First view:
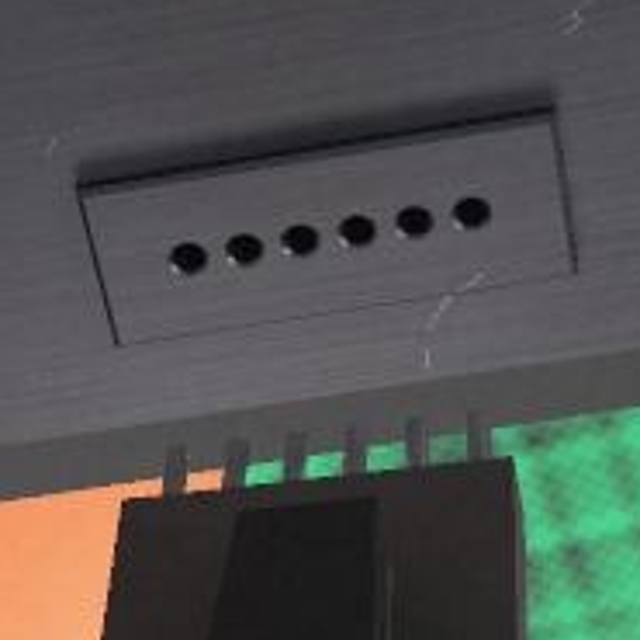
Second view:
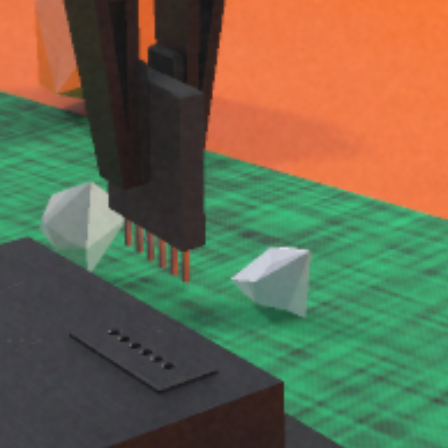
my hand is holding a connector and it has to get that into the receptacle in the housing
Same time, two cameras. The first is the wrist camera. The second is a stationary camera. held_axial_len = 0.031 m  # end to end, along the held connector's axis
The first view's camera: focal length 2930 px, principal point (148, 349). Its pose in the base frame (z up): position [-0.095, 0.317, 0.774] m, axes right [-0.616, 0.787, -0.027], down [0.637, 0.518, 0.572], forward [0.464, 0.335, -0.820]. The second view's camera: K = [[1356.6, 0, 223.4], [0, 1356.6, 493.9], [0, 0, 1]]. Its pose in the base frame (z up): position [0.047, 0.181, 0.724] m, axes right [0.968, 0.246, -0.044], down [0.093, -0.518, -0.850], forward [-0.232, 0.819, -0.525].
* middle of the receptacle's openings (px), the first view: (328, 236)
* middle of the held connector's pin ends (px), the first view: (326, 436)
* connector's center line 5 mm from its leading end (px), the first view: (323, 491)
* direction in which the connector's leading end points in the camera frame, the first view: [0.09, -0.59, 0.80]
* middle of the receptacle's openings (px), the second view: (140, 348)
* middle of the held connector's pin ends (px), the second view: (156, 262)
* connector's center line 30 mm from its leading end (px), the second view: (151, 83)
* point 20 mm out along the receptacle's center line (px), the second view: (131, 238)
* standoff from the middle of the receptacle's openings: 15.1 mm
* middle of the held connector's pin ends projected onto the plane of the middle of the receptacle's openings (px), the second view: (162, 344)
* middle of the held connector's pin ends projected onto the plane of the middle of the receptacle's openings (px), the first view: (321, 290)
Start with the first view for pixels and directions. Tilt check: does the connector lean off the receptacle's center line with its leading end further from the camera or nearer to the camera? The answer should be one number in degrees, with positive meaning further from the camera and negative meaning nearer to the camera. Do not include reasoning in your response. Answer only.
-1
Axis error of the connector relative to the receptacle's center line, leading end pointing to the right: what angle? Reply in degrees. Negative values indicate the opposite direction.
4
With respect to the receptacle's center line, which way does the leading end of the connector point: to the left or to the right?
right
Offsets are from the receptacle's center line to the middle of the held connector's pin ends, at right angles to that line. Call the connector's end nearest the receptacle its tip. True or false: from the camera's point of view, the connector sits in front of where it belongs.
False
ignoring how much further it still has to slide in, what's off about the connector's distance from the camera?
it's too far
